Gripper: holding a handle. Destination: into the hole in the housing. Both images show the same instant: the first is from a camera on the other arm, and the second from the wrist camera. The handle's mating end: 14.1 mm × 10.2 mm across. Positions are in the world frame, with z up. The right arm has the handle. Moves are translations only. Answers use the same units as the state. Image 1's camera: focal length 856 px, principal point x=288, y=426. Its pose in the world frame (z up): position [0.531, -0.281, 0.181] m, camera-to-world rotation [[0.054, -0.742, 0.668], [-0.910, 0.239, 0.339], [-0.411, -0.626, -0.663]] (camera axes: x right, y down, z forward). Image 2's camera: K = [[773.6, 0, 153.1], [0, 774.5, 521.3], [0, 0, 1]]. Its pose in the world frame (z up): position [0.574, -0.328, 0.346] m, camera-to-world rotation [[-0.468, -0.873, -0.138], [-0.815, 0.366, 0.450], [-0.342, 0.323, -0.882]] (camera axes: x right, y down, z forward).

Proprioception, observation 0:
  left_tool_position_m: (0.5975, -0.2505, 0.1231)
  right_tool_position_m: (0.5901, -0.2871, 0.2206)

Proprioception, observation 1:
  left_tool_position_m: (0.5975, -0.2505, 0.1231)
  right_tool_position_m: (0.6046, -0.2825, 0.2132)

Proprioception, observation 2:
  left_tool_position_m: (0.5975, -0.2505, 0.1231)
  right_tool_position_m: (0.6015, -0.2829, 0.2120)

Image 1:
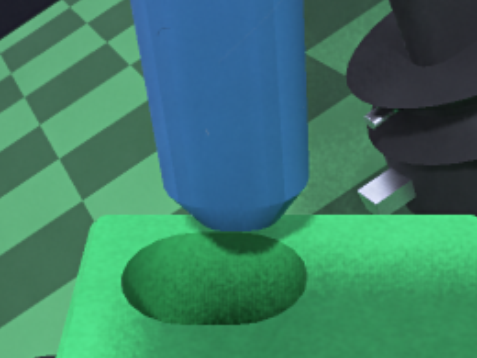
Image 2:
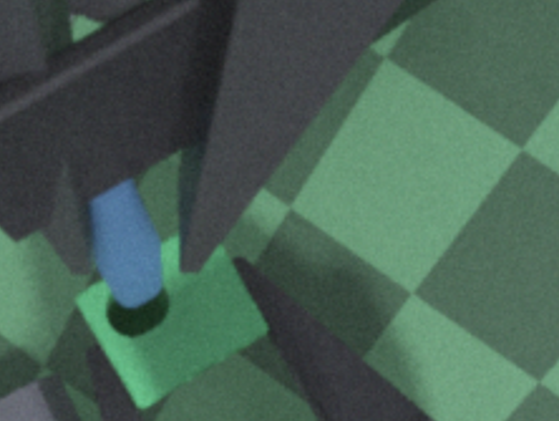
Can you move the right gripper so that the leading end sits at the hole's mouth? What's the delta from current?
(-0.0043, 0.0040, -0.0032)
